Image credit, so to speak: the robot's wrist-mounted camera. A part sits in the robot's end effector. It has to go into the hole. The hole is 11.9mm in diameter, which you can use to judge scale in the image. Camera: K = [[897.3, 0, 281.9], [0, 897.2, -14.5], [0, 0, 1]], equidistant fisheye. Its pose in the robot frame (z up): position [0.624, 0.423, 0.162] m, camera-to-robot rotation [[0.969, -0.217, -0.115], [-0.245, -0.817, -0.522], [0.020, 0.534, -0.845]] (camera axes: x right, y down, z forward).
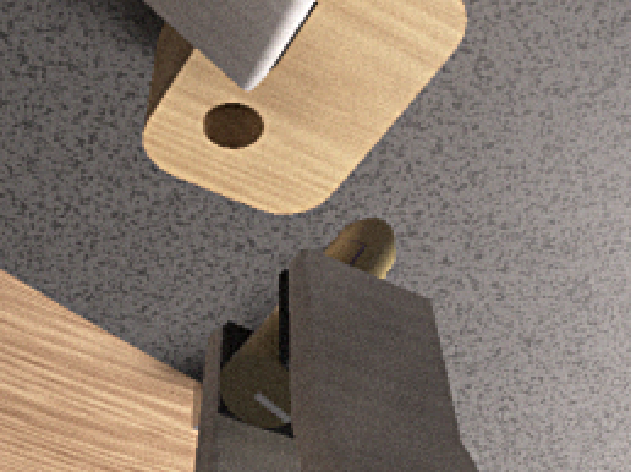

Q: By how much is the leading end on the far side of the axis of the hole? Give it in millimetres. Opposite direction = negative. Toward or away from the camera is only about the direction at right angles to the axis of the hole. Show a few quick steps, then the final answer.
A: Leading end at (374, 236), hole at (233, 126)
Gap along the axis ≈ 19.2 mm
Pushed straight in, it lands at (365, 165)
Its miss has a component of 46.4 px further from the camera
Scale that way ≈ 3.72 px/mm
Offset = 46.4 / 3.72 = 12.5 mm
=> 12.5
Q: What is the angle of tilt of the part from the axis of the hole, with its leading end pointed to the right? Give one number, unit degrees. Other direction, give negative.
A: 20
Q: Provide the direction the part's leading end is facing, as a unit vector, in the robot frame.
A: [0.25, -0.50, -0.83]
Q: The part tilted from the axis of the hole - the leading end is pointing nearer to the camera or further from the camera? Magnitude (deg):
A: 28° further
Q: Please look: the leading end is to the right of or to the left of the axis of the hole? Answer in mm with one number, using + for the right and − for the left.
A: 25.6
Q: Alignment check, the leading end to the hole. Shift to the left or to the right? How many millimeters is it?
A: 25.6 mm left
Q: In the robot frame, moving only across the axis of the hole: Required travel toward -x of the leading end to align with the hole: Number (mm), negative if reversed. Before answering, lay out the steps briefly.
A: Move to the right ≈ -25.6 mm, along [0.98, -0.19, 0.00]
Move further from the camera ≈ -12.5 mm, along [-0.19, -0.98, 0.00]
x: -25.6 × 0.98 + -12.5 × -0.19 = -22.7 mm
=> 22.7
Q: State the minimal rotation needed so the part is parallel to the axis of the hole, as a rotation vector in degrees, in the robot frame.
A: [30, 15, 0]
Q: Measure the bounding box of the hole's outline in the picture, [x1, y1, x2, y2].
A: [202, 102, 263, 148]
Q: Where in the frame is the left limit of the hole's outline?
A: (202, 127)
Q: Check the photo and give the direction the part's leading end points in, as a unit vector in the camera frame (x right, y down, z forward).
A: [0.34, -0.09, 0.93]
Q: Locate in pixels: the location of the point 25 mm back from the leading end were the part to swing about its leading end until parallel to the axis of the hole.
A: (388, 345)
